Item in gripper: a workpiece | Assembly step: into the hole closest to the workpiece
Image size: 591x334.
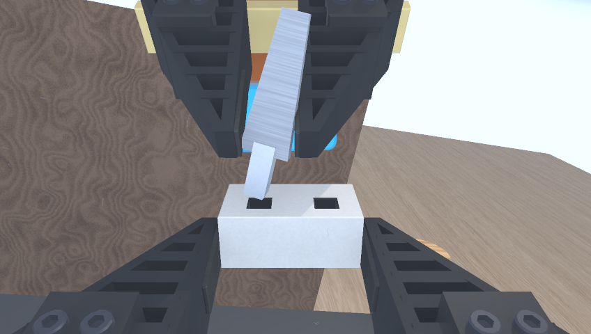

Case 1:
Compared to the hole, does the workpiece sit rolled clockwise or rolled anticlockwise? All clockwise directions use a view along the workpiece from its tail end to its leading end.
clockwise
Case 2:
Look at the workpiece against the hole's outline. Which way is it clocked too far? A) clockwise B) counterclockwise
A
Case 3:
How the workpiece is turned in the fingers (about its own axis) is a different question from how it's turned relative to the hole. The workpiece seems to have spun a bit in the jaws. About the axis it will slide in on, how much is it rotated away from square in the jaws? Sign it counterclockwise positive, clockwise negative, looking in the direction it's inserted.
-11°
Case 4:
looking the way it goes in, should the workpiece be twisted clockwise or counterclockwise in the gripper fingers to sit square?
counterclockwise
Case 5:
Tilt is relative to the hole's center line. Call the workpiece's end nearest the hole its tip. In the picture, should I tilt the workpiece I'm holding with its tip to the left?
No
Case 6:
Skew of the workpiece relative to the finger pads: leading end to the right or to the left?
left
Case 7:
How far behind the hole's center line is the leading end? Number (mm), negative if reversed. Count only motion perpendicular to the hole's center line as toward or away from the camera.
+0.7
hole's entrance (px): [259, 203]
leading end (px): [255, 193]
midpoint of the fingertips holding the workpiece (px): [267, 145]
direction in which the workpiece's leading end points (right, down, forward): [-0.23, 0.90, 0.36]
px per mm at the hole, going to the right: 3.5
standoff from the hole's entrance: 2.6 mm
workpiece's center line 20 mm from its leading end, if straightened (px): [253, 125]
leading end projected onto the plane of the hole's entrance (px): [256, 202]
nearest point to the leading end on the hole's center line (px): [259, 194]
